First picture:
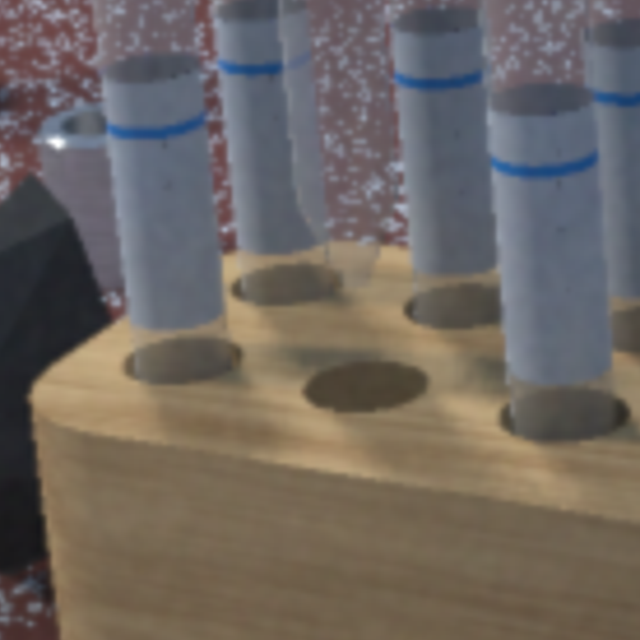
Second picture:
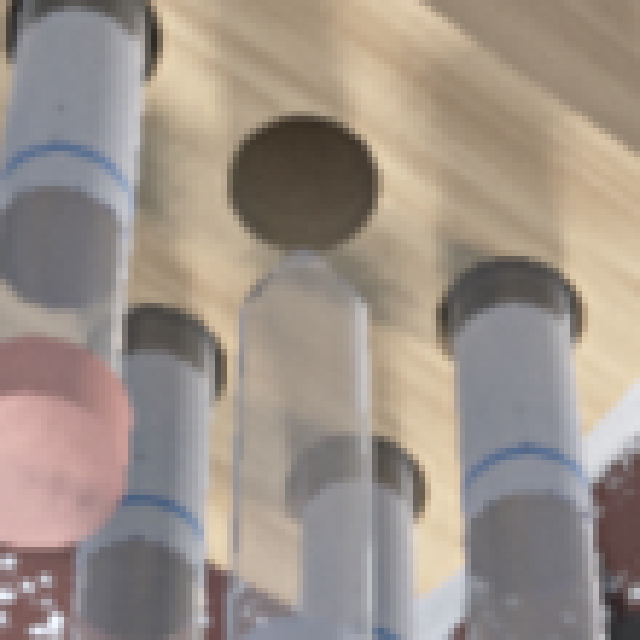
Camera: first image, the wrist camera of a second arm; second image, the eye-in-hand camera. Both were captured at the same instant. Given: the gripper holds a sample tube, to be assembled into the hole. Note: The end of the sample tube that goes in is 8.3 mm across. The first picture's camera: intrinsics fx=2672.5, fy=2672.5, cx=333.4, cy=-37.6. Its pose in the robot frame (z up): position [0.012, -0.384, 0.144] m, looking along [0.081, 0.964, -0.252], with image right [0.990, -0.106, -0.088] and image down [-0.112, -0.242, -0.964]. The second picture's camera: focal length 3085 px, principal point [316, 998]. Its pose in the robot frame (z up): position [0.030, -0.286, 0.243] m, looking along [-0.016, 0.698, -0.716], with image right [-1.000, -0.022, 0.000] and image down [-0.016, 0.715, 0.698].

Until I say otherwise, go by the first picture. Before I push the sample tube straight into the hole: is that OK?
Yes. It's lined up and straight, so push it straight in.
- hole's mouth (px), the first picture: [365, 386]
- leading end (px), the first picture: [355, 284]
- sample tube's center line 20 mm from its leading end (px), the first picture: [334, 52]
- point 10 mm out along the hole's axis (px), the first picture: [355, 273]
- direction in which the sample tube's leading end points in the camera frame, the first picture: [0.09, 0.96, 0.26]
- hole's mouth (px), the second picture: [303, 185]
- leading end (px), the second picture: [303, 263]
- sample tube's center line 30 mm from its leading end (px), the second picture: [301, 529]
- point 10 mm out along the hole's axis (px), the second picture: [303, 262]
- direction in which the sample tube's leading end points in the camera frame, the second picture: [0.00, -0.70, 0.72]
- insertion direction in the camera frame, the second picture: [0.00, -0.70, 0.72]
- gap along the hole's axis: 9 mm
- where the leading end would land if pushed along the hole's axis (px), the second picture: [303, 195]
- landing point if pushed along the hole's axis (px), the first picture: [364, 382]
